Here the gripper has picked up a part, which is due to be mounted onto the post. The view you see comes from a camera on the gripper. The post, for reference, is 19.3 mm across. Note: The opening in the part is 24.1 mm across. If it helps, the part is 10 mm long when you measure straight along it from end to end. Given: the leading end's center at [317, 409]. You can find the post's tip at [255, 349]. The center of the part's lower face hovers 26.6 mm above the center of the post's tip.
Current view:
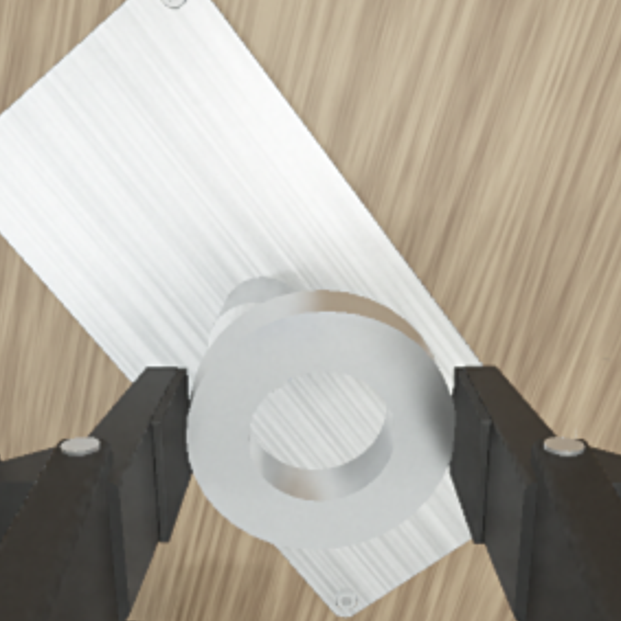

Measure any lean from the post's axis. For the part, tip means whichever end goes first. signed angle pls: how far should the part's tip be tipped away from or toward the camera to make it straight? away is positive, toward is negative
+6.4°

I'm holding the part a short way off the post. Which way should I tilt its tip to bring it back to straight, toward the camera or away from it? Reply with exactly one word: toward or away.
away

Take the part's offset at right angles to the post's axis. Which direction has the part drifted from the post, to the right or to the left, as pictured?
It has drifted to the right.

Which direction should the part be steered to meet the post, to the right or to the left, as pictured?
It should be steered to the left.

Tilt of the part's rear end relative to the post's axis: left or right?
Right

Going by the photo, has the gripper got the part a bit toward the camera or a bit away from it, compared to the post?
A bit away from the camera, 2 mm.

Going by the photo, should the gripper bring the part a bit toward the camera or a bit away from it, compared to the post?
A bit toward the camera, 2 mm.

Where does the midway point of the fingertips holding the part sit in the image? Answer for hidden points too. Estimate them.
[320, 420]

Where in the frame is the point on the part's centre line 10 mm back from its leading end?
[321, 437]

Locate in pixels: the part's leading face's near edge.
[336, 290]

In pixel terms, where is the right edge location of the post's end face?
[302, 355]

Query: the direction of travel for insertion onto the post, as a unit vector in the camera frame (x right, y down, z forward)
[0.03, -0.33, 0.94]

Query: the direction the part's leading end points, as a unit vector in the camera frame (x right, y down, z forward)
[-0.05, -0.44, 0.90]

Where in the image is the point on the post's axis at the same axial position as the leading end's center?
[244, 391]

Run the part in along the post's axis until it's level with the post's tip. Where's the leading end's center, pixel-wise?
[317, 365]
